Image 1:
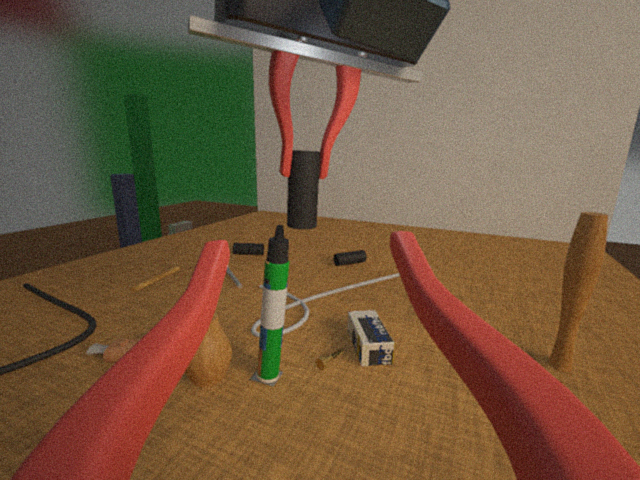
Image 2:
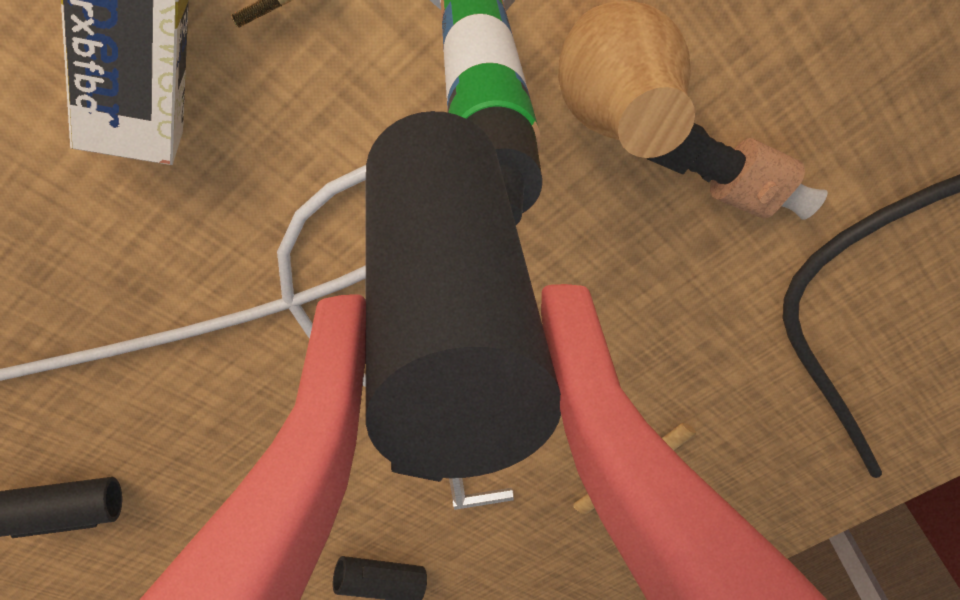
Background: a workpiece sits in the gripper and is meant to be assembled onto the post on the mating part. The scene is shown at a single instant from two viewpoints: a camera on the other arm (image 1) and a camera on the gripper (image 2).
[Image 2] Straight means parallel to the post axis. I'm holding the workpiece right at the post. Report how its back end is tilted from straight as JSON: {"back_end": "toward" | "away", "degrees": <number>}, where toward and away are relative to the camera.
{"back_end": "away", "degrees": 2}
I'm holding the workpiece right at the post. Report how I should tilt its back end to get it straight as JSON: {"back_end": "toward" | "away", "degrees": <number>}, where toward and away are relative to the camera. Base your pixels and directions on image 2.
{"back_end": "toward", "degrees": 2}
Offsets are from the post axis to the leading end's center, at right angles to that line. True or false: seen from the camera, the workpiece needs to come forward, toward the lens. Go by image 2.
False
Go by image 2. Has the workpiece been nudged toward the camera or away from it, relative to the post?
Toward it
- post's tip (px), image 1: x=280, y=225
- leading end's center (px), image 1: x=301, y=226
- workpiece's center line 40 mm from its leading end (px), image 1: x=303, y=161
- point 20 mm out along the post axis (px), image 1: x=282, y=195
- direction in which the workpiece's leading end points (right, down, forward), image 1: [-0.05, 0.96, 0.28]
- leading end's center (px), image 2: x=432, y=171
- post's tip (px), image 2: x=507, y=216
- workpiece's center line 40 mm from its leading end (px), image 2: x=458, y=370
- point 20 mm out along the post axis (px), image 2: x=521, y=295
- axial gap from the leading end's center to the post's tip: 2.4 mm
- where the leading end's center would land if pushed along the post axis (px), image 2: x=432, y=163
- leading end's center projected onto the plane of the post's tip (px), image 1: x=301, y=229
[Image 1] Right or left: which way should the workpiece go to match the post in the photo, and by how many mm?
Left, 13.8 mm
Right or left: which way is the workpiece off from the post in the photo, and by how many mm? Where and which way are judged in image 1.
Right, 13.8 mm
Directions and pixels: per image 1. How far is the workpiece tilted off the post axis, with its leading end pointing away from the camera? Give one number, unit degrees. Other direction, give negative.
-1
